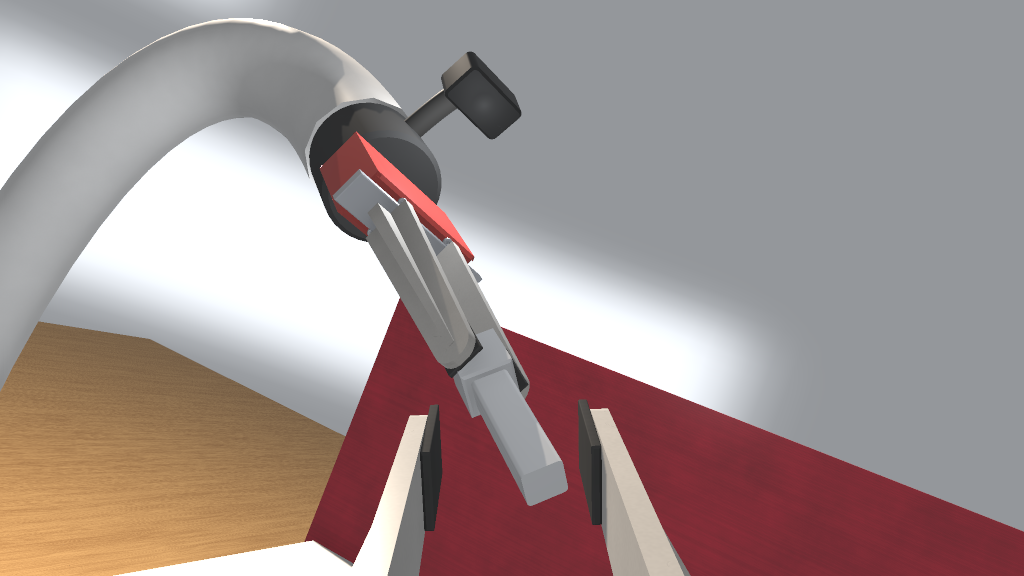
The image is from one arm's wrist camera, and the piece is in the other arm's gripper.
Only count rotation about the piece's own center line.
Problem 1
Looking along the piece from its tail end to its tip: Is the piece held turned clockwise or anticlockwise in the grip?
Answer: anticlockwise

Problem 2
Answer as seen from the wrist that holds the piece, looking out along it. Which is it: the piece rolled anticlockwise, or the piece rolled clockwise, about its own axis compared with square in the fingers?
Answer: anticlockwise
